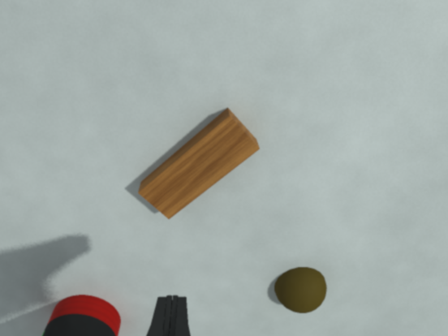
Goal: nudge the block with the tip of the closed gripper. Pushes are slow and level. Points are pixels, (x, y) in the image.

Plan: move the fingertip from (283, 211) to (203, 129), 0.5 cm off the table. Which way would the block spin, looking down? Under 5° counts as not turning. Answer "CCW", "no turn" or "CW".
CCW
